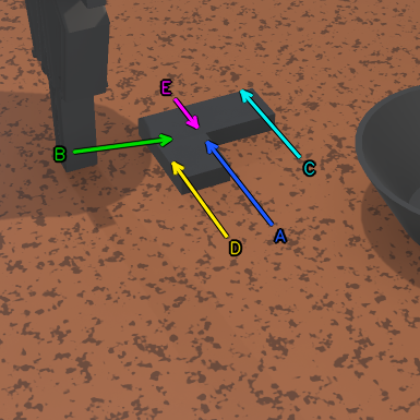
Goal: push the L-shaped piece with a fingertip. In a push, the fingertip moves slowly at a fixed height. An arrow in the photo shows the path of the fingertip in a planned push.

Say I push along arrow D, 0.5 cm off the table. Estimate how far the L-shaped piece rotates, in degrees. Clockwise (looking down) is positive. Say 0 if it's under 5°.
17
